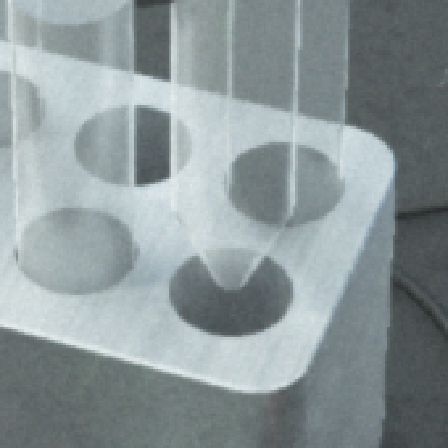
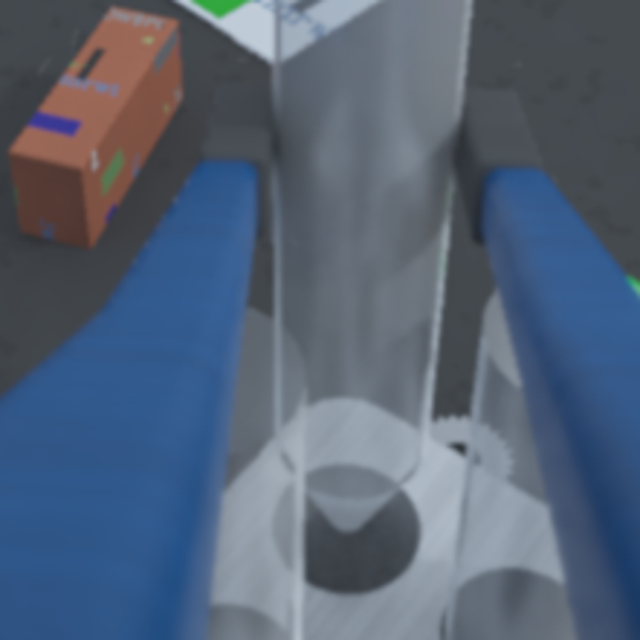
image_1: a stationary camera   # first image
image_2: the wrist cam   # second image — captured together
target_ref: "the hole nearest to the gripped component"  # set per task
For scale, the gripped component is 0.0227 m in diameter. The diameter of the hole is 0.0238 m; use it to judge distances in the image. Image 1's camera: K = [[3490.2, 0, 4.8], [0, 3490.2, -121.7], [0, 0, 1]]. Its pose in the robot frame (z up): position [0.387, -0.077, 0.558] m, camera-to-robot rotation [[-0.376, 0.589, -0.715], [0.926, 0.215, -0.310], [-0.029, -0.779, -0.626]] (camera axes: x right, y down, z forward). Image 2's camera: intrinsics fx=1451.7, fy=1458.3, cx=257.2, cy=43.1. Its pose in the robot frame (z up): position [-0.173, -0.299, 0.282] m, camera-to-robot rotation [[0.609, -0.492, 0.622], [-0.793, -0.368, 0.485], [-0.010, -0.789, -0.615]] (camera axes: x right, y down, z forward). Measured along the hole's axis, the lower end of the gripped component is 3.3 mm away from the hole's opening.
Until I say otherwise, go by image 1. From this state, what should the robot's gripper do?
It's lined up and straight, so slide it straight in.
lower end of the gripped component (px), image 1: (231, 279)
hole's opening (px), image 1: (231, 291)
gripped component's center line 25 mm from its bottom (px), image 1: (232, 183)
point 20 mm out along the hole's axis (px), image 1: (232, 216)
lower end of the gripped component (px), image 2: (347, 515)
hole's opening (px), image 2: (346, 526)
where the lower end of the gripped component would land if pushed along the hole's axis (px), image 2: (346, 527)
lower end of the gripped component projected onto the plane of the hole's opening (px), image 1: (230, 291)
